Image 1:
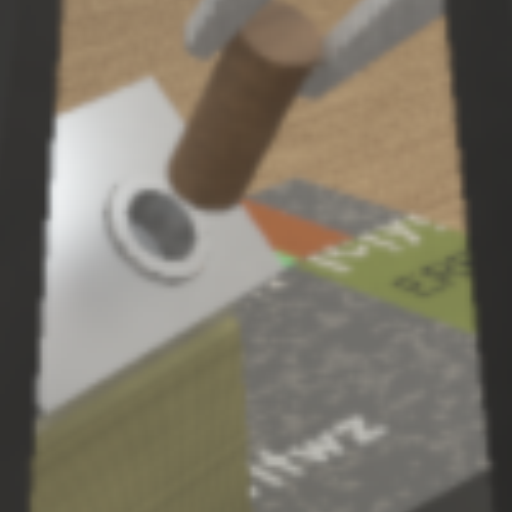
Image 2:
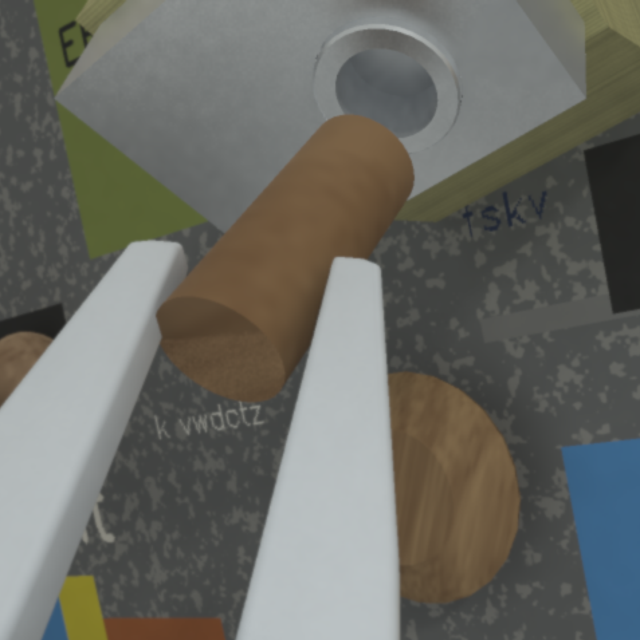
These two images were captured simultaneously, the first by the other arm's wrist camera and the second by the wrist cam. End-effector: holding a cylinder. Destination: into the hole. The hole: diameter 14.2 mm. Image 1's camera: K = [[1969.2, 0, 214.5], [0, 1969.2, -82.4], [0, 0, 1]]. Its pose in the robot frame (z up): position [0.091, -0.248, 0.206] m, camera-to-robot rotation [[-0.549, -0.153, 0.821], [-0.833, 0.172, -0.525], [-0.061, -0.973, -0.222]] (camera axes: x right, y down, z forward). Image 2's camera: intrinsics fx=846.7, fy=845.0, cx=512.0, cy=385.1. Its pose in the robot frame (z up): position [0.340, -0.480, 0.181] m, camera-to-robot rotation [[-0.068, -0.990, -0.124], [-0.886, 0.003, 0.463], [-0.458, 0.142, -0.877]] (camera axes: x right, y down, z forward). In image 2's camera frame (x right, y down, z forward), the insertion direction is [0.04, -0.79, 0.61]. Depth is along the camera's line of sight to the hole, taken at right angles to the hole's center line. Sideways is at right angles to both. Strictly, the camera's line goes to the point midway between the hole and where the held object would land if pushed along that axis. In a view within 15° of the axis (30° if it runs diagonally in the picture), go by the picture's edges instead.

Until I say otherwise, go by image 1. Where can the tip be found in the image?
(205, 179)

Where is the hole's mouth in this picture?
(161, 225)

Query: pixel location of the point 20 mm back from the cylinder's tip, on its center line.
(245, 101)

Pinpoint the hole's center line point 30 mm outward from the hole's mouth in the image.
(260, 135)

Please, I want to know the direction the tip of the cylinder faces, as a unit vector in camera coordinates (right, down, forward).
[-0.33, 0.72, 0.62]

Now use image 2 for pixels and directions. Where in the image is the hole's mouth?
(386, 95)

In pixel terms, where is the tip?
(363, 165)

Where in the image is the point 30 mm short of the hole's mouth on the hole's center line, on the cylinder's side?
(353, 244)

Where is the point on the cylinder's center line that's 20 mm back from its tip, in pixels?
(293, 255)

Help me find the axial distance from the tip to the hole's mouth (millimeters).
15.3

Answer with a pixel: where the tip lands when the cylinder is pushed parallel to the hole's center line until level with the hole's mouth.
(379, 95)

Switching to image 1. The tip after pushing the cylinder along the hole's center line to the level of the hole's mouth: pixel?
(156, 224)

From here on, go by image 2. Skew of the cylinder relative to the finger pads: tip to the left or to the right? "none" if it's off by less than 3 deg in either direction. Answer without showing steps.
Right

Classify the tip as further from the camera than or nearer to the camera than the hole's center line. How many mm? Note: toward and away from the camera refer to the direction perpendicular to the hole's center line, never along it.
0.4 mm further

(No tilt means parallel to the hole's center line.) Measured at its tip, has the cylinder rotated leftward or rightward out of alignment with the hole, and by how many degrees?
Rightward, 15°

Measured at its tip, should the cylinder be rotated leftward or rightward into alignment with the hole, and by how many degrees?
Leftward, 15°

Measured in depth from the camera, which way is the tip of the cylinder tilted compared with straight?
Away from the camera

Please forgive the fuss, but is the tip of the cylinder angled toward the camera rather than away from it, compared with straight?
No

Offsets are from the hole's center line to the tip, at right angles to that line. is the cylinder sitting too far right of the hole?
no

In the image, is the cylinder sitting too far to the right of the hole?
No
